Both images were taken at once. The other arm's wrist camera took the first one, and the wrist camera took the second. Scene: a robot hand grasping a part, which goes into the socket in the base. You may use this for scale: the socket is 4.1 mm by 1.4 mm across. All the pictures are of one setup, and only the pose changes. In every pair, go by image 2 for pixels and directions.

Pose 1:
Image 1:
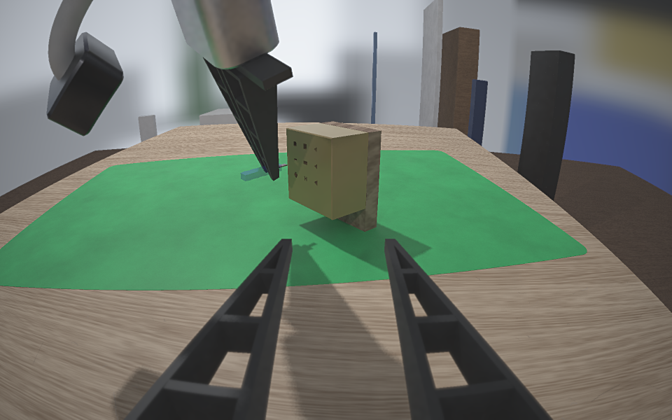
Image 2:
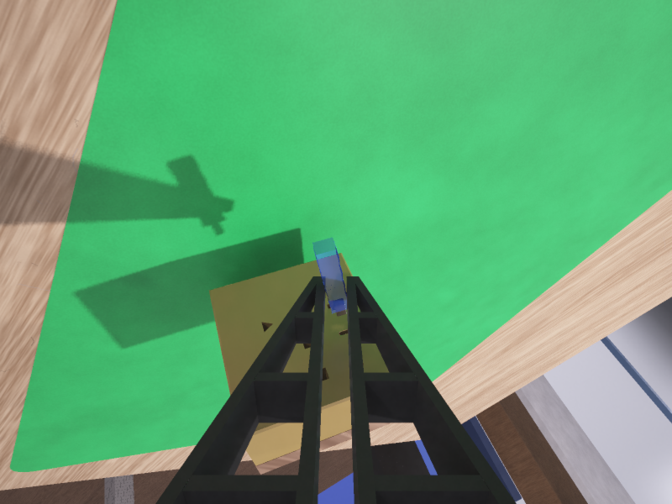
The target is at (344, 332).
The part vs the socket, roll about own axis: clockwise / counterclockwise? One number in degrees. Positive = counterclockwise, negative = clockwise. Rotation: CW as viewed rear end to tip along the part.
-6
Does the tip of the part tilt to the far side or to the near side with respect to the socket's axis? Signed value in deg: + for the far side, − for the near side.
3
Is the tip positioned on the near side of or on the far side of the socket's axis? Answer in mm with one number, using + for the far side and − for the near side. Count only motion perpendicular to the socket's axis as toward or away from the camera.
2.1
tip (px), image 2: (341, 314)
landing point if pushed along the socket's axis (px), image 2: (341, 327)
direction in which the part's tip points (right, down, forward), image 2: [0.13, 0.60, 0.79]

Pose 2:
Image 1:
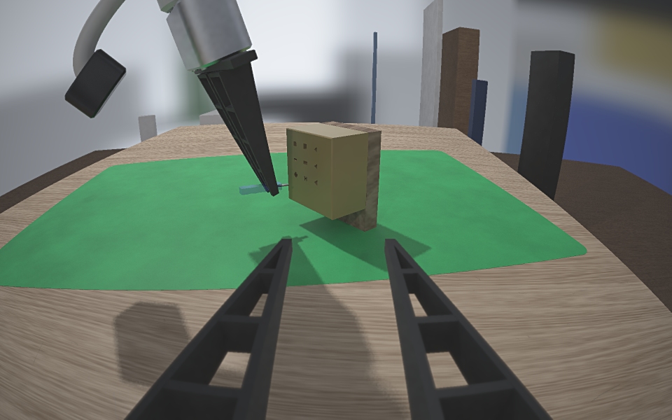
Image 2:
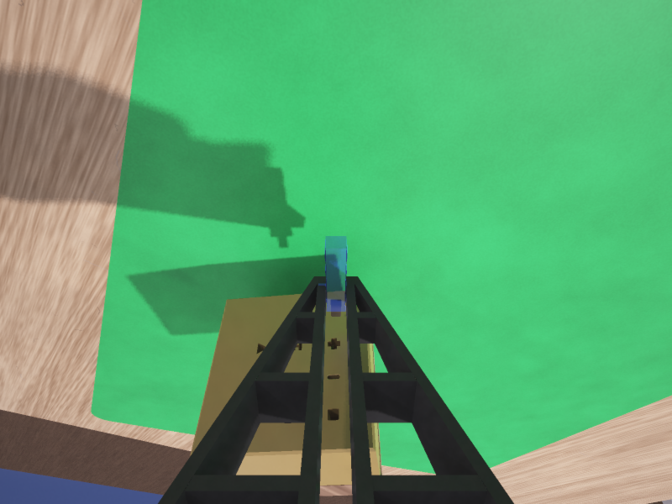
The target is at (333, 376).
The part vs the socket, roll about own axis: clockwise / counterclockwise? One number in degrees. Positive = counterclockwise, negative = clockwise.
0
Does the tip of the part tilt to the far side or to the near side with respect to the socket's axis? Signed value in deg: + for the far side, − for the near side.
6
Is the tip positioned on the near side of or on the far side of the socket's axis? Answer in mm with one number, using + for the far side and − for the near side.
19.1
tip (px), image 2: (336, 315)
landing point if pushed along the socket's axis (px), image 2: (338, 326)
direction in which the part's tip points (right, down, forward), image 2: [0.00, 0.64, 0.77]

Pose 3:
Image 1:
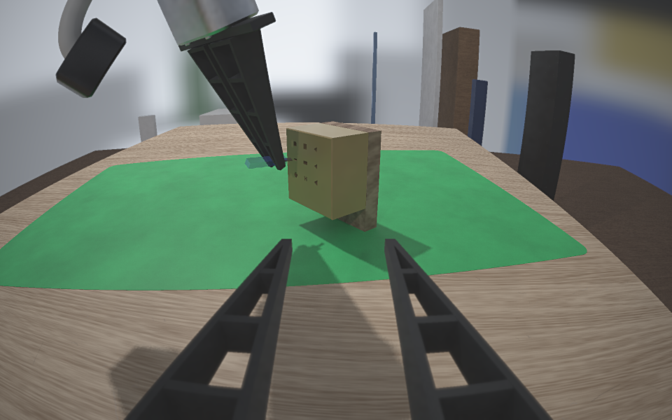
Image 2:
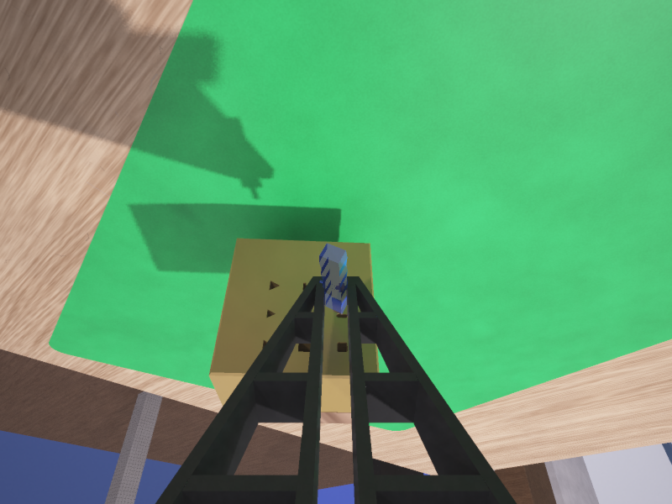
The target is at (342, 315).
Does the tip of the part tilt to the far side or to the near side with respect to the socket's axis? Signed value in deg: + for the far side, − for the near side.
8
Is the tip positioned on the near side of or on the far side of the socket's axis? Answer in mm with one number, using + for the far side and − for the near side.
-1.7
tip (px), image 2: (337, 311)
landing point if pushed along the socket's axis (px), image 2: (336, 319)
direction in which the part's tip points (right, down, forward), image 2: [0.04, 0.53, 0.85]
